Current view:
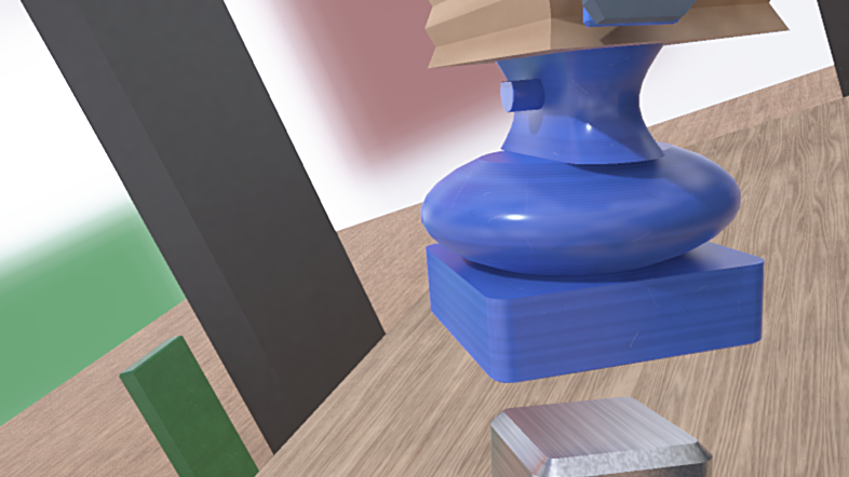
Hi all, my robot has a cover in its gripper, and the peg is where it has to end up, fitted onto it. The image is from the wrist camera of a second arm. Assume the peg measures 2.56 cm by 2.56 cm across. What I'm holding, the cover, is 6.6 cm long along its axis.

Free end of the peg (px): (593, 424)
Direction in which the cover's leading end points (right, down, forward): [0.08, 0.96, 0.26]
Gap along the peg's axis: 14.0 mm
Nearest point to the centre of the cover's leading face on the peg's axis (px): (593, 330)
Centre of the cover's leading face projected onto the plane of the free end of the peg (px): (578, 413)
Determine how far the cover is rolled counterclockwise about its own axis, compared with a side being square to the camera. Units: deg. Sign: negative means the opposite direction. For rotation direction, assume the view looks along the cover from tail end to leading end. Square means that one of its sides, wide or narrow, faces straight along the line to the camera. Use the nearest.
23
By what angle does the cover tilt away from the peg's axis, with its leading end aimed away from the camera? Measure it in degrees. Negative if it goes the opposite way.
5
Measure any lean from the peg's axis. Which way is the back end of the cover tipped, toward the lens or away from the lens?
Toward the lens
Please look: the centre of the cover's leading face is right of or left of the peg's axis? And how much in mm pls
2.1 mm left
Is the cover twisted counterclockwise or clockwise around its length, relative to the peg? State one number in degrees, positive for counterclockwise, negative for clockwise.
1
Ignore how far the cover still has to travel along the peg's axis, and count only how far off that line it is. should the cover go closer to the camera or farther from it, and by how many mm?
closer to the camera, 4.7 mm
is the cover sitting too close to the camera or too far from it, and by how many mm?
too far from the camera, 4.7 mm
